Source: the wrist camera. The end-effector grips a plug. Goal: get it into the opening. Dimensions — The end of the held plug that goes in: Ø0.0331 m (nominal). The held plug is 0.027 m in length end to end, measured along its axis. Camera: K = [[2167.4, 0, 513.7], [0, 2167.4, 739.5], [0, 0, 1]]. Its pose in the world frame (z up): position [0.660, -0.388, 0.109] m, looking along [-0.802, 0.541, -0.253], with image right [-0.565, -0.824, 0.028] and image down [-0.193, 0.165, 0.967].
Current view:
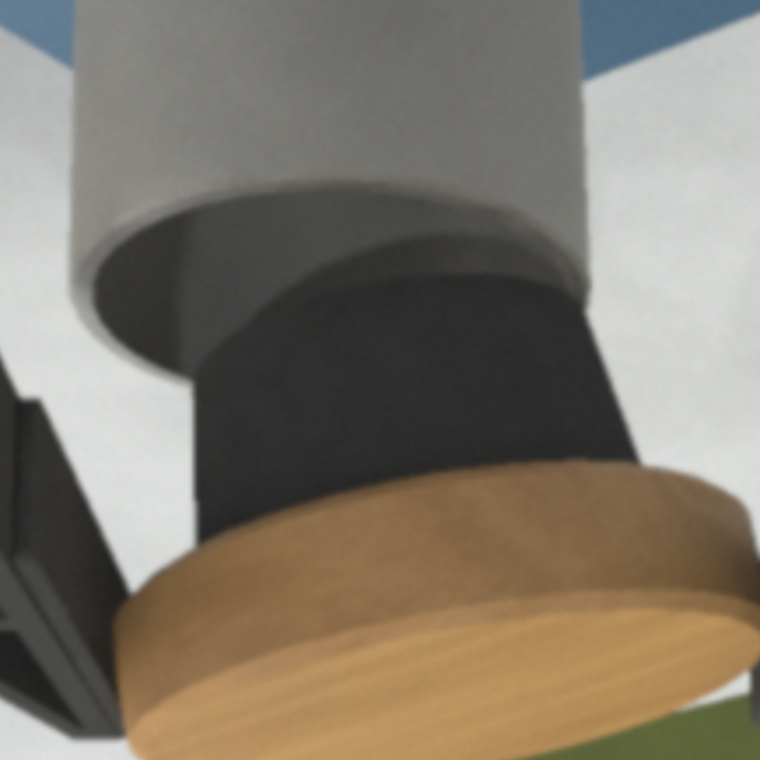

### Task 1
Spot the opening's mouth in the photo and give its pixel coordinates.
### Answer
(332,307)
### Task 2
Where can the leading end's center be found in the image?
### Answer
(392,363)
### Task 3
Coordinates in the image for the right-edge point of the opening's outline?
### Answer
(567,307)
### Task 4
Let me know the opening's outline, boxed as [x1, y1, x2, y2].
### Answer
[93, 189, 567, 402]
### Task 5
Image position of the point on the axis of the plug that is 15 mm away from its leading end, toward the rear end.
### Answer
(428,556)
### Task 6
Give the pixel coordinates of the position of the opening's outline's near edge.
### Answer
(327,189)
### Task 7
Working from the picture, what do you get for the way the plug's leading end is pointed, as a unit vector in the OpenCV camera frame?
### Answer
[-0.19, -0.96, 0.20]
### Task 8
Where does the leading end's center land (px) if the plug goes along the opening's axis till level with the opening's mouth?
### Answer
(391,330)
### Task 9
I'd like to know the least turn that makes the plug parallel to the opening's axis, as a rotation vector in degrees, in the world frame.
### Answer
[-6, 7, 0]
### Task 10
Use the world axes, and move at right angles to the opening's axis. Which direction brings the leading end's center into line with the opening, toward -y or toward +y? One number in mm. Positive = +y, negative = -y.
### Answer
1
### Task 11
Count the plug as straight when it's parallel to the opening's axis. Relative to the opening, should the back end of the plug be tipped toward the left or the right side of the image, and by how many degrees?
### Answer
Toward the left side, 9.3 degrees
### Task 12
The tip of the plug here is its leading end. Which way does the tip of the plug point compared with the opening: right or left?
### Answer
Left
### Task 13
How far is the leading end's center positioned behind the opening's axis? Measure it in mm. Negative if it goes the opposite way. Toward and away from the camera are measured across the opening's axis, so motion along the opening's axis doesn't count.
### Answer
4
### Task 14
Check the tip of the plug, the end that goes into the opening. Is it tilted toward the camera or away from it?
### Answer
Toward the camera
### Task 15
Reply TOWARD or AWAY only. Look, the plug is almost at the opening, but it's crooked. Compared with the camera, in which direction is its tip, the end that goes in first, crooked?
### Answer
TOWARD
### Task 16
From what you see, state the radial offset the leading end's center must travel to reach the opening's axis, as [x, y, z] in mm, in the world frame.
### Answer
[5.7, 1.0, 0.0]
